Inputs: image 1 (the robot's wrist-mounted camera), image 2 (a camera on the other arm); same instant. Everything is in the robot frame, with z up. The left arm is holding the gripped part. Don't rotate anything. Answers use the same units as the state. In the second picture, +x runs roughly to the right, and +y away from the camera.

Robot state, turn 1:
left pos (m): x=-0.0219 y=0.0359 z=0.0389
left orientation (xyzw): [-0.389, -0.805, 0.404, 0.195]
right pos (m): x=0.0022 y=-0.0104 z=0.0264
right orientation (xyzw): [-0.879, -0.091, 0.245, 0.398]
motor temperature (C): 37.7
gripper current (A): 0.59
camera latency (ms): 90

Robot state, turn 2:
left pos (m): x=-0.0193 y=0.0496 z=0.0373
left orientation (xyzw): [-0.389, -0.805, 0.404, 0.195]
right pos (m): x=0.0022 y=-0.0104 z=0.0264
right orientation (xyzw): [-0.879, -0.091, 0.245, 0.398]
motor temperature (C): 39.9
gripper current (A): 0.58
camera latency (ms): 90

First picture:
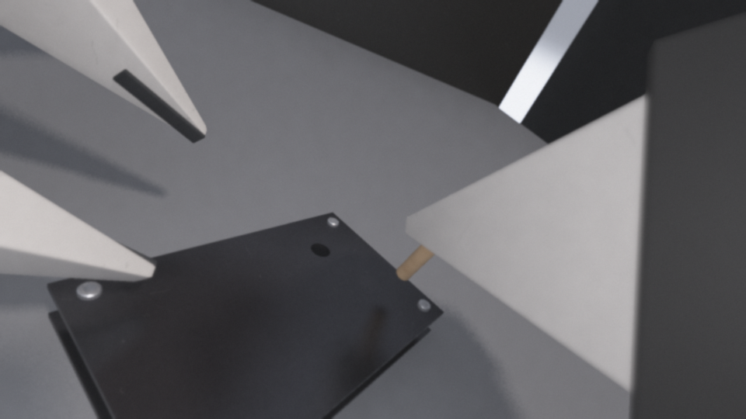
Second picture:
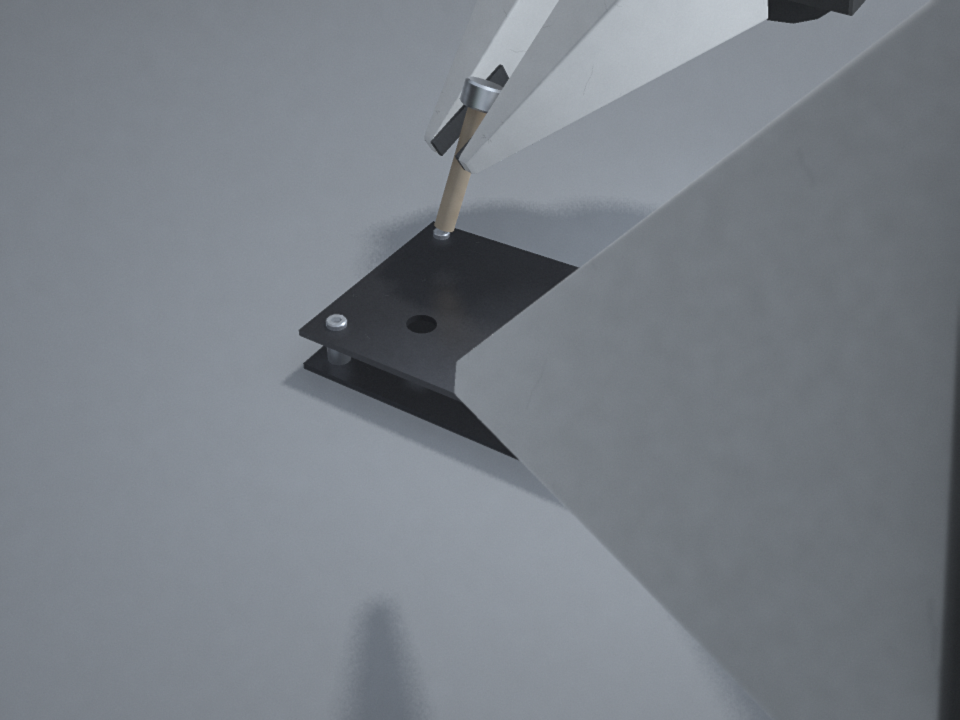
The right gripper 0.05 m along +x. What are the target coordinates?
x=0.0522 y=-0.0104 z=0.0264
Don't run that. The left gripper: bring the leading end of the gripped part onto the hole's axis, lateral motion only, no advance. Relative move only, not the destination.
x=-0.0040 y=-0.0265 z=0.0000
